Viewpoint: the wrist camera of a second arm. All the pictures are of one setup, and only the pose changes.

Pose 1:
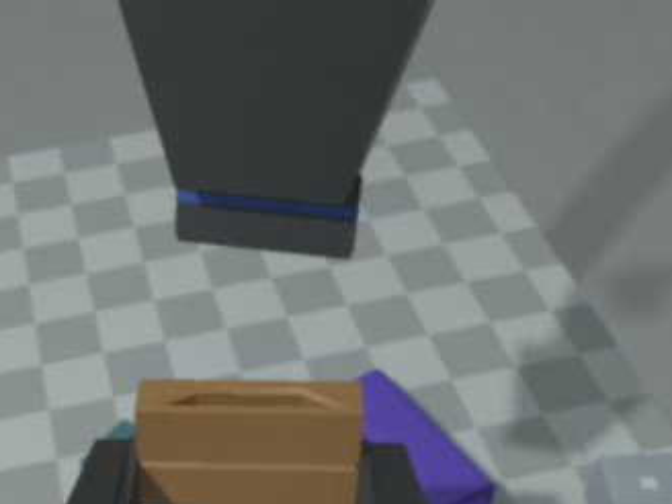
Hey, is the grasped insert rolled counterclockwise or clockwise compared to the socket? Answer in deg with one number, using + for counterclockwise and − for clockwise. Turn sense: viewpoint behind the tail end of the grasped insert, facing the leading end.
-11

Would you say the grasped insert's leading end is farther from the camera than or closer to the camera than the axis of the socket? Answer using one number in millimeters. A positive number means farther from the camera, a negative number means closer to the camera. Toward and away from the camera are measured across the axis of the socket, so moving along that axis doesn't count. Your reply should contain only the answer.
0

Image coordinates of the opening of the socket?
(248,396)

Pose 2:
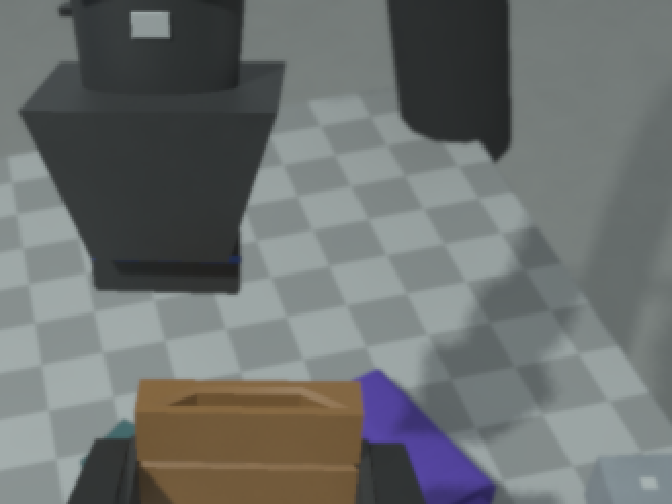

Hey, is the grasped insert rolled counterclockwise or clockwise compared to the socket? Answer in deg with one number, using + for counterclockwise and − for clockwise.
-3

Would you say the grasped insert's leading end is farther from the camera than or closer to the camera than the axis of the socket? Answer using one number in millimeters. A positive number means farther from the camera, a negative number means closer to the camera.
28

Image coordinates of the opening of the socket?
(248,396)

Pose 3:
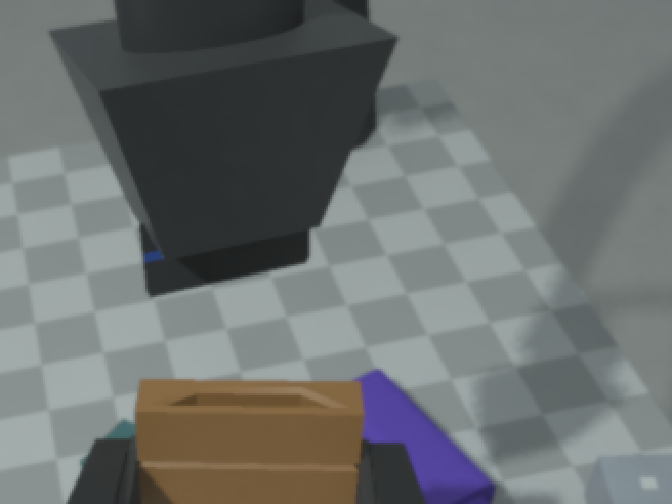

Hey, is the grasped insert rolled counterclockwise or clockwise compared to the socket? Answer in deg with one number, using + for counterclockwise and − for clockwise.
22

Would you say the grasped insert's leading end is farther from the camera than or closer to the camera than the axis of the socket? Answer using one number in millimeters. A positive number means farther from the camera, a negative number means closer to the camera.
3

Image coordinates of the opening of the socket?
(248,396)

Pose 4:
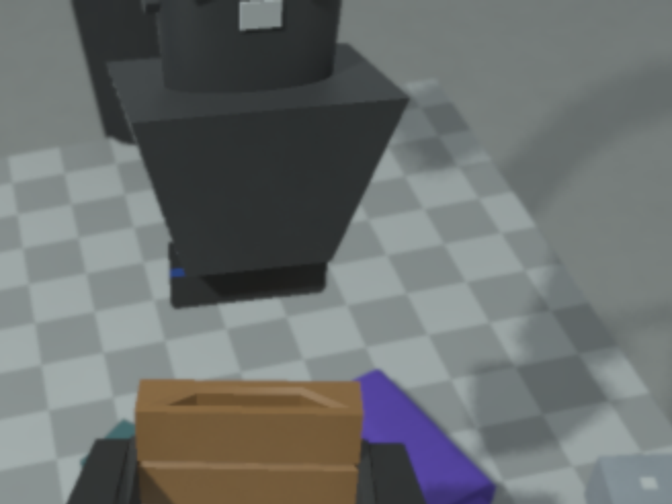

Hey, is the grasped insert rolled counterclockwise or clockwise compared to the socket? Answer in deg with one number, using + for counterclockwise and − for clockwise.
14

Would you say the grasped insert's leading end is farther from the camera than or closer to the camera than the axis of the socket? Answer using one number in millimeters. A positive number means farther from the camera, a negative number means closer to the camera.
15

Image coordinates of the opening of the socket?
(248,396)

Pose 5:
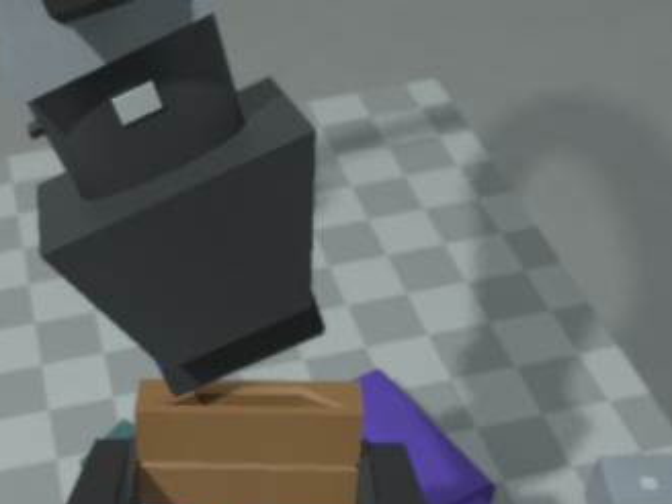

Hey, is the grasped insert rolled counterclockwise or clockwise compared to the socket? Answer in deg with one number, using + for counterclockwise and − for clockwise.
13

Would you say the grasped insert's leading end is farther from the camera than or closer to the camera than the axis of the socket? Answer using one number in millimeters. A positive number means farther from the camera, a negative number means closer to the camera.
0

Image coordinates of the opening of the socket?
(248,396)

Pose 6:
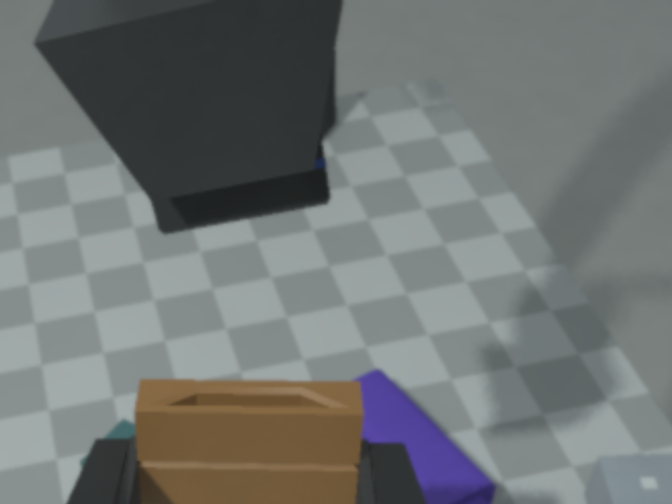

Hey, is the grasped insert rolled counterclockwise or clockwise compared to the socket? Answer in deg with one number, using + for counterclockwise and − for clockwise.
0

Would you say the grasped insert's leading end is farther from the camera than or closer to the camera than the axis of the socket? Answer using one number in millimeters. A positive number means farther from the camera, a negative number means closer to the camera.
9

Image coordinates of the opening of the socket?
(248,396)

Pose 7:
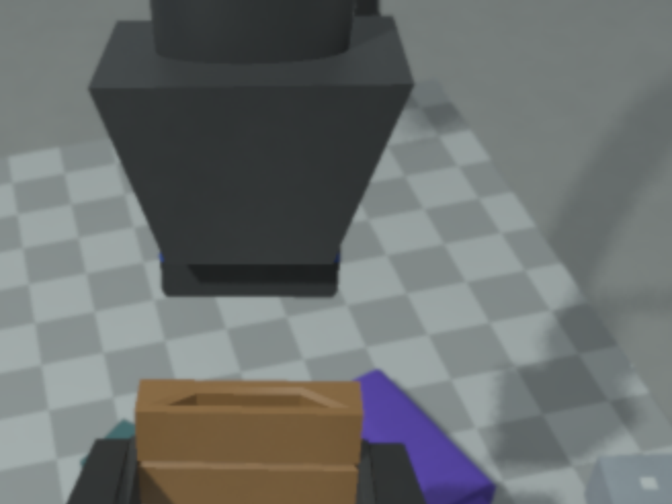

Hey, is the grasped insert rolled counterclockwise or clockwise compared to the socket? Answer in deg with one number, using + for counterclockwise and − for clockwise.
0

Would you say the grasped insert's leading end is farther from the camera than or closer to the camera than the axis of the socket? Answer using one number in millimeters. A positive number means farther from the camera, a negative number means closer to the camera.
0

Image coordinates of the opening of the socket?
(248,396)
